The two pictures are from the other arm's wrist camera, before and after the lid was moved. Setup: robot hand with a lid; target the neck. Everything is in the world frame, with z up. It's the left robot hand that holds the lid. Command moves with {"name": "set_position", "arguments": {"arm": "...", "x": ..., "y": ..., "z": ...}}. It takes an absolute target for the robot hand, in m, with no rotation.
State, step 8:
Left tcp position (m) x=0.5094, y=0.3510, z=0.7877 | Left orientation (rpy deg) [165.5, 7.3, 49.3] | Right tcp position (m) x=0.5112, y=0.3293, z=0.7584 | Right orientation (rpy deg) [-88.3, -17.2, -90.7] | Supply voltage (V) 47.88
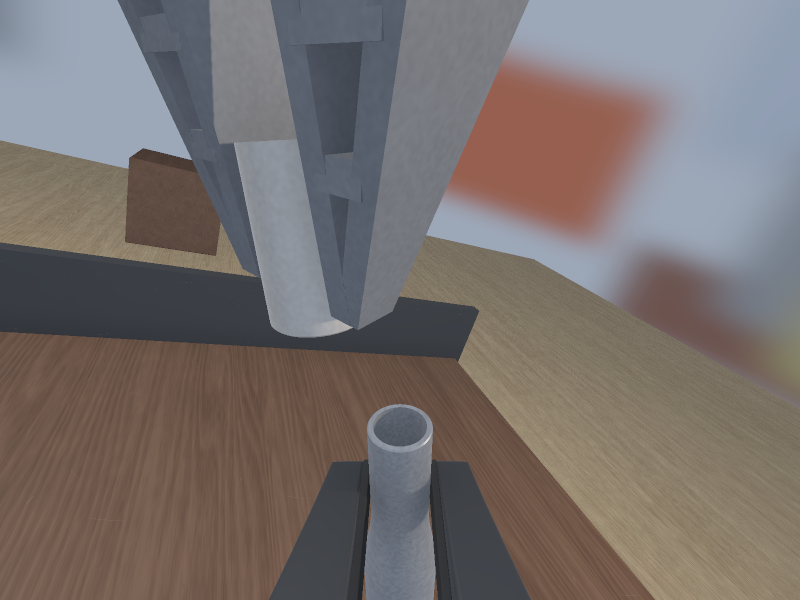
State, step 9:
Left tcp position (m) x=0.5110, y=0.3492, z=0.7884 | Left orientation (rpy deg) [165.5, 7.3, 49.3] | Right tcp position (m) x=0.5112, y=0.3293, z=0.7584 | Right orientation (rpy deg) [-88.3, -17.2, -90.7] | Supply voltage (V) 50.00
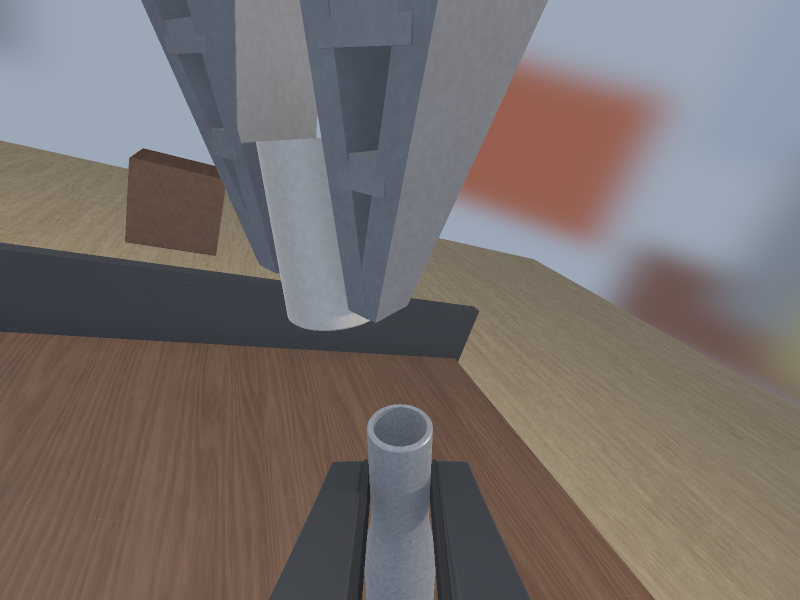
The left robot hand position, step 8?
x=0.5094, y=0.3510, z=0.7877

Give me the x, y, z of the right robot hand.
x=0.5112, y=0.3293, z=0.7584
